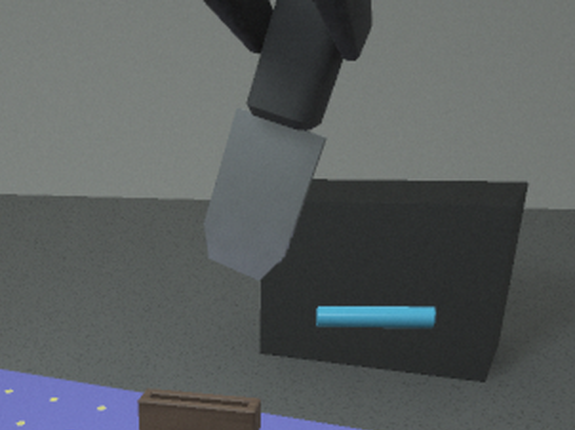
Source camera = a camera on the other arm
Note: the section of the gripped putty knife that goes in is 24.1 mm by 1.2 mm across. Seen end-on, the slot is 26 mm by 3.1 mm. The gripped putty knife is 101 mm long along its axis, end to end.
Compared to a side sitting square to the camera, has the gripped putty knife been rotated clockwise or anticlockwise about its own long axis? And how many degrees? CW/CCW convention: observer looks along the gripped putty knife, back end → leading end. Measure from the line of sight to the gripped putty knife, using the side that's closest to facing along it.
25° clockwise
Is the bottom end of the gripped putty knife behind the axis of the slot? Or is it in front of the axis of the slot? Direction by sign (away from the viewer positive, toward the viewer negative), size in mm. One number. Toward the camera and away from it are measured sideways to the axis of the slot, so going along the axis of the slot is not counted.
19
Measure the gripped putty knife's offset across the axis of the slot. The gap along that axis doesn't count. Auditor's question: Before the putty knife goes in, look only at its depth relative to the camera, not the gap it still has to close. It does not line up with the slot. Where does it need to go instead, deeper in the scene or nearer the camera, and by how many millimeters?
Nearer the camera, 19 mm
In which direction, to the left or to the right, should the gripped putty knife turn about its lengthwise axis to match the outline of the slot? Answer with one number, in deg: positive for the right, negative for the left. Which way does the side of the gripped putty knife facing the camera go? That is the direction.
17
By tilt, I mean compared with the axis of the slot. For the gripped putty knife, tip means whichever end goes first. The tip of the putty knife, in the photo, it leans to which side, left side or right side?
left
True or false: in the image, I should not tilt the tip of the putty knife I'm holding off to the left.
True
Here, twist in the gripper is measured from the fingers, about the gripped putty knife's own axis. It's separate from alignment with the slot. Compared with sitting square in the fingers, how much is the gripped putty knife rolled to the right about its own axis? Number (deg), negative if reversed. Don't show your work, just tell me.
1
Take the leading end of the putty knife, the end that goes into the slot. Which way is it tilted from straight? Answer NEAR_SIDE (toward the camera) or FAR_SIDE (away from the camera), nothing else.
FAR_SIDE
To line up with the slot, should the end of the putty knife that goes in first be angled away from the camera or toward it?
toward
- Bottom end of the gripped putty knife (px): [234, 269]
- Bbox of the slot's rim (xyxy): [149, 392, 249, 406]
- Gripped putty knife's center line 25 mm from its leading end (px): [265, 171]
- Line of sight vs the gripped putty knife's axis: 73°
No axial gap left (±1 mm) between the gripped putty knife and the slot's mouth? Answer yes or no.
No
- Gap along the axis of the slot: 28 mm
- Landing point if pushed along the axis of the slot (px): [233, 369]
